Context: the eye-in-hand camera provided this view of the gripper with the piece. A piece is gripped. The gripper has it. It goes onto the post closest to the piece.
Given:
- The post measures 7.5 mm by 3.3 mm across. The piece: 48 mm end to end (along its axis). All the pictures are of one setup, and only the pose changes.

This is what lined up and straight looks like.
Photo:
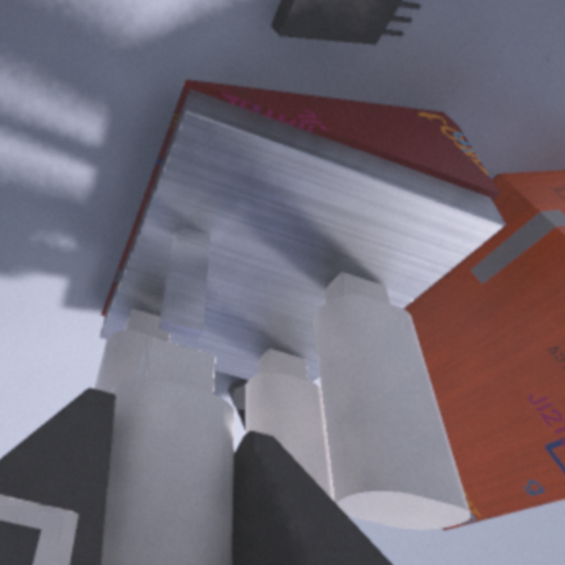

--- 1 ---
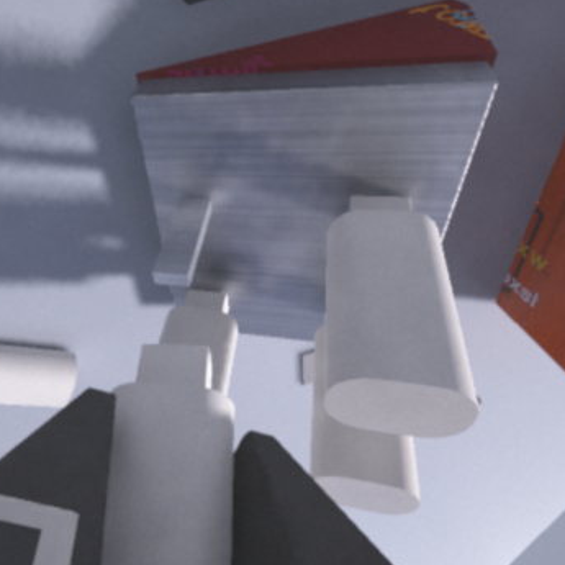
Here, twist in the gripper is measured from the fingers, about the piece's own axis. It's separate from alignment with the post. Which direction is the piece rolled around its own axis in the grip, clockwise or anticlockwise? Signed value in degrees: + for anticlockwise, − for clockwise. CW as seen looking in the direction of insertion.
24
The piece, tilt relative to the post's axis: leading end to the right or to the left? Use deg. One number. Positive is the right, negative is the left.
-7
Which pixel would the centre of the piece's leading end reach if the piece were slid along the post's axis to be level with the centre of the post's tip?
(198, 281)

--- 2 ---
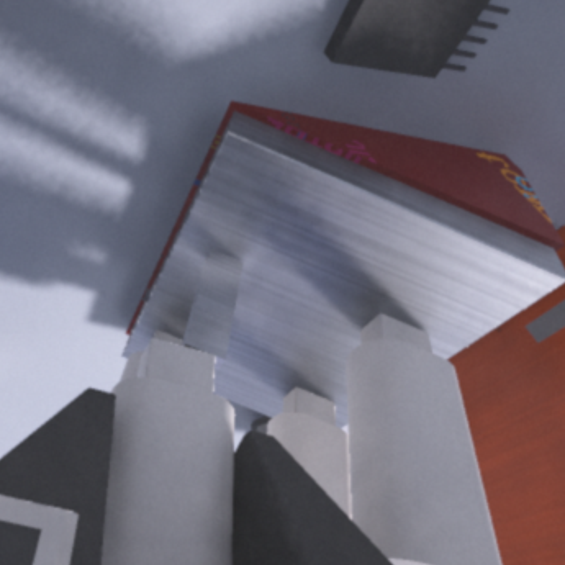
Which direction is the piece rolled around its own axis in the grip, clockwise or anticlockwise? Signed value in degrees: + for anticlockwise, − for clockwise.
0
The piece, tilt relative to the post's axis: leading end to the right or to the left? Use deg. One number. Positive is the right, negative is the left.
-7
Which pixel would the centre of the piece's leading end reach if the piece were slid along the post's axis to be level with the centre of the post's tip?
(178, 351)
